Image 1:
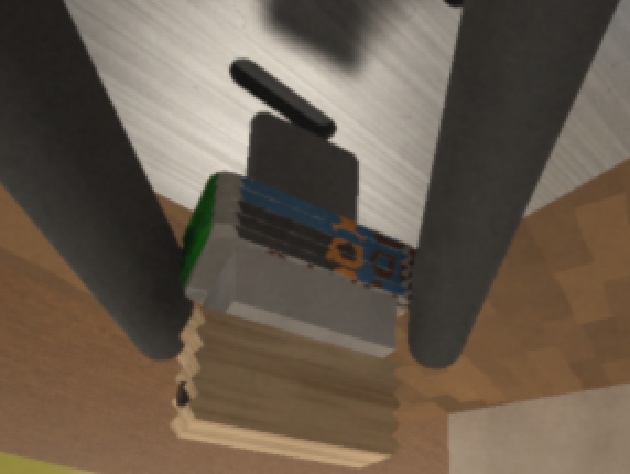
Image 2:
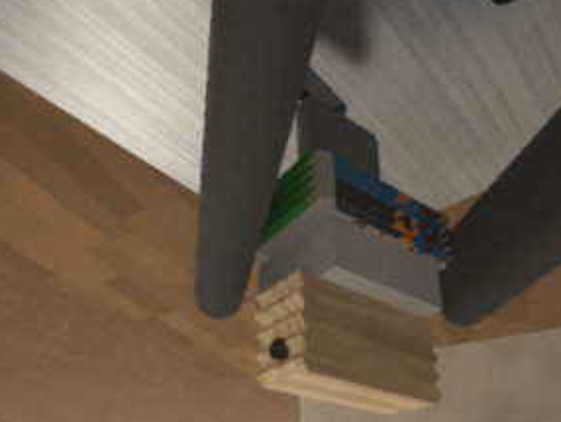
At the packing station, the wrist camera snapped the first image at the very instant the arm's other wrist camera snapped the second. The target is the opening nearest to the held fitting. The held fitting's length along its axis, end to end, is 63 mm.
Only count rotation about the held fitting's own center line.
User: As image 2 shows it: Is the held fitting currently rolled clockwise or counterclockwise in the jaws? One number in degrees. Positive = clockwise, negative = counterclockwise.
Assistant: 29.7
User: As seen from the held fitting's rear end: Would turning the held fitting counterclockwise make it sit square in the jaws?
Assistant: yes
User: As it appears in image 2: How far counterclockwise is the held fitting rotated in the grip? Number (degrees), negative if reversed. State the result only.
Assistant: -29.7
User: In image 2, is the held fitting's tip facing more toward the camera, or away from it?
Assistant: away
